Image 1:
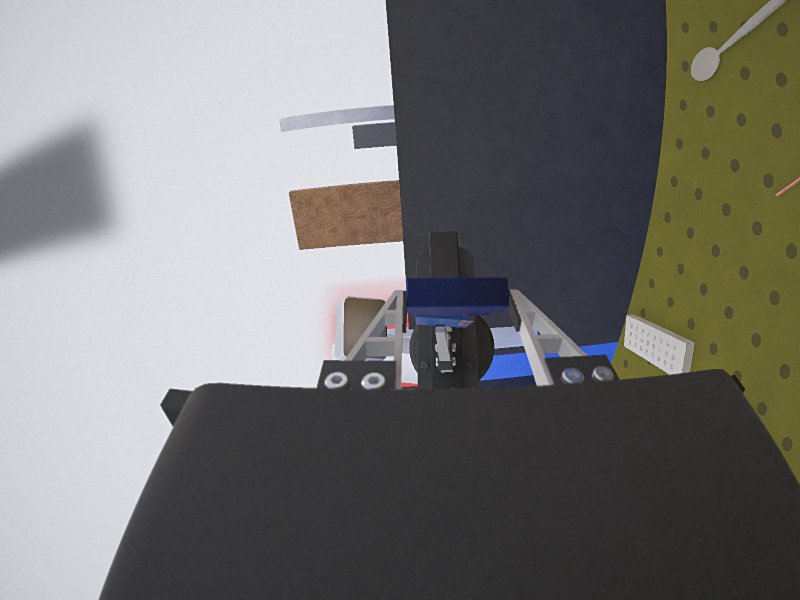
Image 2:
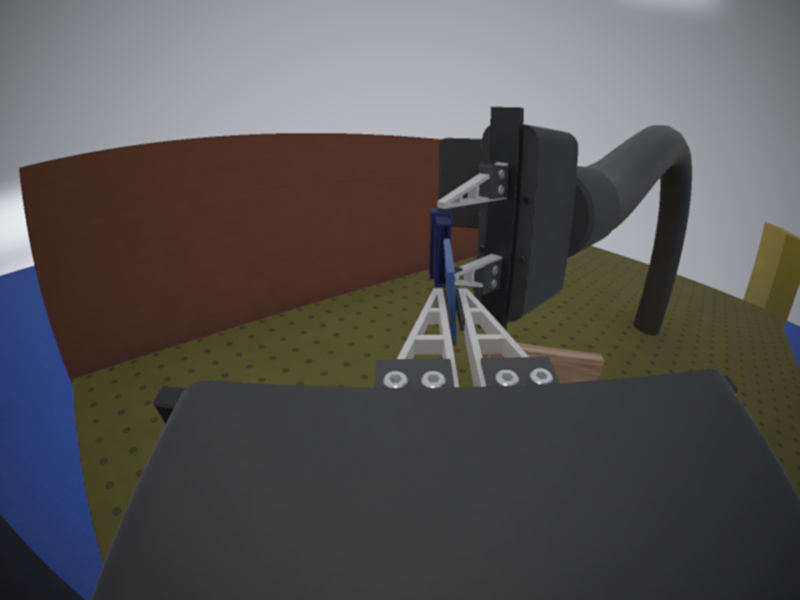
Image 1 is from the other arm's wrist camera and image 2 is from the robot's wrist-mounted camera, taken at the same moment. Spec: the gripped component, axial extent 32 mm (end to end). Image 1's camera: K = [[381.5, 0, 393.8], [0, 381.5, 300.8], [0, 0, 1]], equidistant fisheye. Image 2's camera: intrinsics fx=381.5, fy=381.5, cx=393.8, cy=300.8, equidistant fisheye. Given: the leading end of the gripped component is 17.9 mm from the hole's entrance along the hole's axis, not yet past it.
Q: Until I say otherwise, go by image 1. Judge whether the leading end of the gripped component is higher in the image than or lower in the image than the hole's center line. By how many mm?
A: 0.4 mm lower

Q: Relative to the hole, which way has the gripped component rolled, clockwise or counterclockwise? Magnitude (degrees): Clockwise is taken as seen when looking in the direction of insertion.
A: 5 deg counterclockwise

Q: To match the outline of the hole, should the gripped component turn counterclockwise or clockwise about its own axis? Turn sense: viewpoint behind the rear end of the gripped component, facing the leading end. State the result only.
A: Clockwise

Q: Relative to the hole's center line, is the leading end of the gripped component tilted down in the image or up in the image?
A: Down

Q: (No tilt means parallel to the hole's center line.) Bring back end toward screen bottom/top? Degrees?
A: Toward screen bottom, 3°

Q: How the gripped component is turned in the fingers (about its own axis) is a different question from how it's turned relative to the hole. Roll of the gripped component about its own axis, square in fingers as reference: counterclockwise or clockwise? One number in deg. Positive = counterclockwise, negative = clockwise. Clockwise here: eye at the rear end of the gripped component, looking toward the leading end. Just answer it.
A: 5
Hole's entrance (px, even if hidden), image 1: (450, 307)
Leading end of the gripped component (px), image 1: (444, 316)
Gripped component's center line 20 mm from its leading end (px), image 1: (442, 321)
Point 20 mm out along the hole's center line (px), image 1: (445, 316)
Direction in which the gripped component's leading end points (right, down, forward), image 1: [-0.07, -0.15, -0.99]
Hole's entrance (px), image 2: (443, 256)
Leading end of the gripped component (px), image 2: (448, 270)
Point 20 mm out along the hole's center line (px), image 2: (447, 273)
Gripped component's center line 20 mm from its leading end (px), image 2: (450, 293)
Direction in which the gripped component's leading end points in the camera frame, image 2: [0.09, -0.44, 0.90]
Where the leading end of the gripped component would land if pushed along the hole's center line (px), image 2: (444, 255)
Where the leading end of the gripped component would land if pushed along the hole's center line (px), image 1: (449, 308)
